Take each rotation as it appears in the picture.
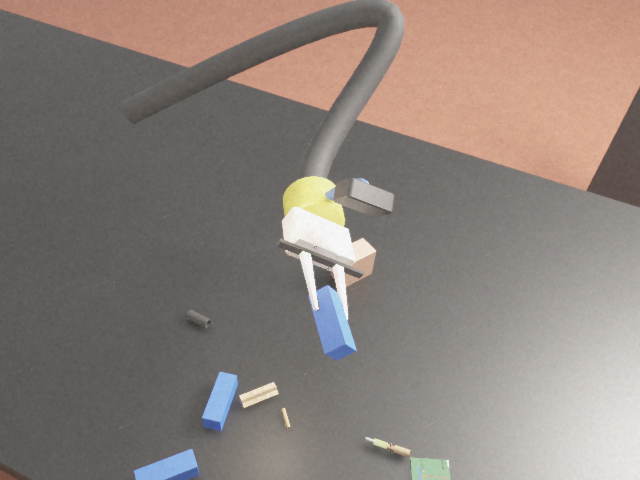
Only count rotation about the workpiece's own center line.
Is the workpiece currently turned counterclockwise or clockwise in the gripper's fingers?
Clockwise

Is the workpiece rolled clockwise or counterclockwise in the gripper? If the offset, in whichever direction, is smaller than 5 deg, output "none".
Clockwise
